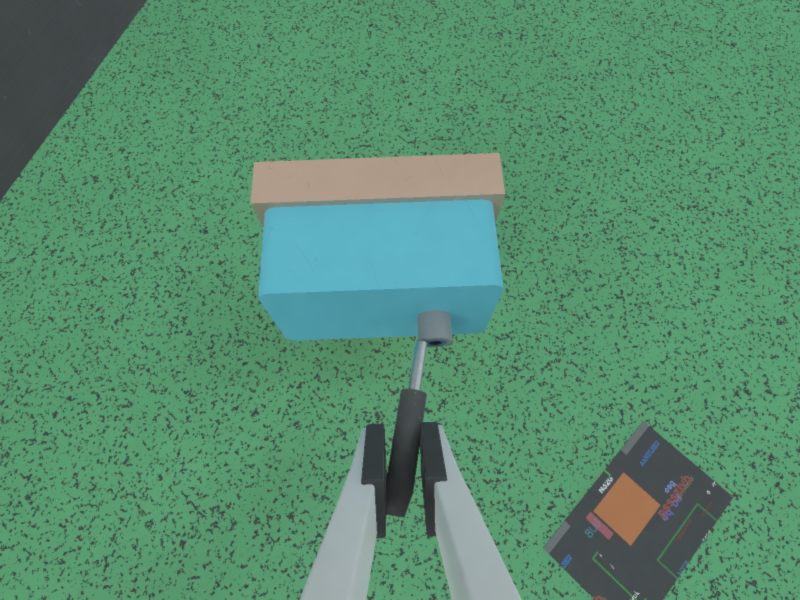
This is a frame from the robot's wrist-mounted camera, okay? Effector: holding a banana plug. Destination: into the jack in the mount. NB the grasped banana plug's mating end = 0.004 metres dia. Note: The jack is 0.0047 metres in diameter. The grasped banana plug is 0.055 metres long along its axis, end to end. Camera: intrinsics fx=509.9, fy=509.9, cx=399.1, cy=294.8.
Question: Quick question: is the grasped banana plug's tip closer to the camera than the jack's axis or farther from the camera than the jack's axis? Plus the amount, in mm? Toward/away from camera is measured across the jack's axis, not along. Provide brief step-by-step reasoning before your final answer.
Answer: Leading end at (421, 341), jack at (435, 342)
Gap along the axis ≈ 0.4 mm
Pushed straight in, it lands at (421, 340)
Its miss has a component of 3.3 px closer to the camera
Scale that way ≈ 0.87 px/mm
Offset = 3.3 / 0.87 = 3.8 mm
So: 3.8 mm closer
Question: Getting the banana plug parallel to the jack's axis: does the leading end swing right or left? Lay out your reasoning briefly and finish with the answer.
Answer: Leading end at (421, 341)
50 mm back along its center line: (397, 496)
If it were straight, that would be at (430, 499)
The difference has a component of 31.9 px left
At about 3.33 px/mm, that's 31.9 / 3.33 = 9.6 mm
Its tail end leans asin(9.6 / 50) = 11° that way, so its leading end points right
So: Left
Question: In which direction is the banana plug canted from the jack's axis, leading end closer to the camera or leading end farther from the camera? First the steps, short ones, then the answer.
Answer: If it were straight, the banana plug would be seen about 73° from end-on
It's seen about 69° from end-on
Its tail end leans 73 - 69 = 4° closer to the camera, so its leading end points farther from the camera
So: Farther
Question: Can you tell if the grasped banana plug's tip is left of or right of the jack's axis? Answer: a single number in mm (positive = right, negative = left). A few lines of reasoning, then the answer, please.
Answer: Leading end at (421, 341), jack at (435, 342)
Gap along the axis ≈ 0.4 mm
Pushed straight in, it lands at (421, 340)
Its miss has a component of 13.6 px left
Scale that way ≈ 2.91 px/mm
Offset = 13.6 / 2.91 = 4.7 mm
So: -4.7
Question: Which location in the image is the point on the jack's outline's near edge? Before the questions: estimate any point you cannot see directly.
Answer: (435, 340)
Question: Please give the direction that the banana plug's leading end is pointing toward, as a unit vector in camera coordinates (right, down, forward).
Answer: [0.16, -0.88, 0.44]
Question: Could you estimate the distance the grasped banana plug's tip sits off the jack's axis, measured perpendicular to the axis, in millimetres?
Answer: 6.0
